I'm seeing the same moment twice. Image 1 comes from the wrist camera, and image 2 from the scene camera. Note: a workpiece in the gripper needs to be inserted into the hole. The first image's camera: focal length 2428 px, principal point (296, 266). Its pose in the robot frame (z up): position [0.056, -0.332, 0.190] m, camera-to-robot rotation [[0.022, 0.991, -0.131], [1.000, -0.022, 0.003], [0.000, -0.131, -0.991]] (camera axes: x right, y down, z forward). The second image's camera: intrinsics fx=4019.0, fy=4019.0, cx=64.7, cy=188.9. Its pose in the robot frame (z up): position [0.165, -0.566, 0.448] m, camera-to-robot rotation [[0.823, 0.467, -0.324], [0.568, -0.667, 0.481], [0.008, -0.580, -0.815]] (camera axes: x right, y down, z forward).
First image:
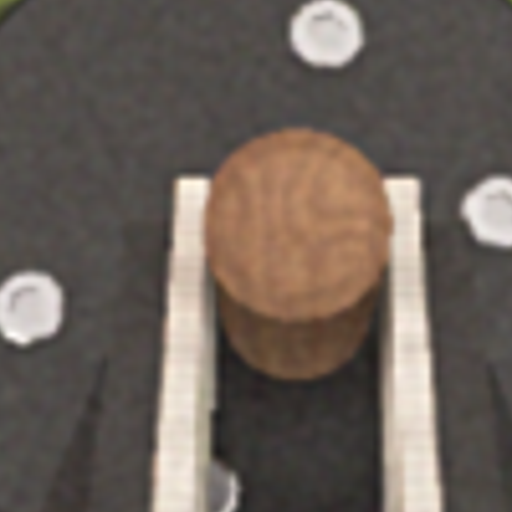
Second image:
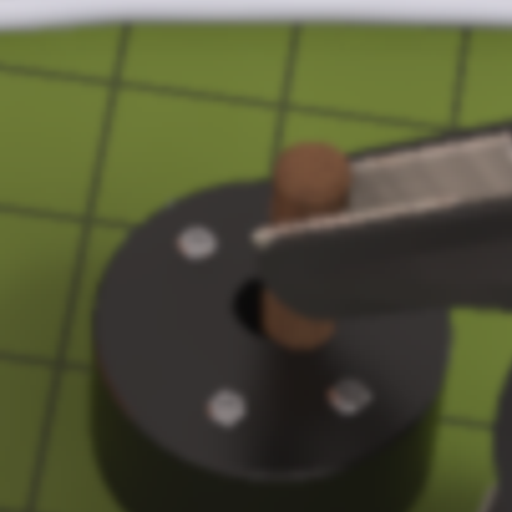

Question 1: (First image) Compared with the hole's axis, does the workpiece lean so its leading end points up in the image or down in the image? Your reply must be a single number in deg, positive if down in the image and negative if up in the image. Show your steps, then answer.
Leading end at (296, 305)
30 mm back along its center line: (297, 226)
If it were straight, that would be at (296, 229)
The difference has a component of 3.7 px up in the image
At about 21.71 px/mm, that's 3.7 / 21.71 = 0.2 mm
Its top leans asin(0.2 / 30) = 0° that way
=> 0

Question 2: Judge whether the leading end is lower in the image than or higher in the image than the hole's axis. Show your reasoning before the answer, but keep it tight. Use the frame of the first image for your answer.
Leading end at (296, 305), hole at (295, 236)
Gap along the axis ≈ 0.2 mm
Pushed straight in, it lands at (296, 306)
Its miss has a component of 69.5 px down in the image
Scale that way ≈ 17.1 px/mm
Offset = 69.5 / 17.1 = 4.1 mm
=> lower
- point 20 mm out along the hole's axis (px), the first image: (295, 179)
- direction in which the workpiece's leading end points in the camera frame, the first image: [0.00, 0.14, 0.99]
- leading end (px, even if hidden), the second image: (299, 322)
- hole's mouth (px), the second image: (270, 306)
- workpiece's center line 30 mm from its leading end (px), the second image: (313, 173)
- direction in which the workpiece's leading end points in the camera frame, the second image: [-0.01, 0.58, 0.81]
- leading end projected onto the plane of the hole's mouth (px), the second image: (299, 323)
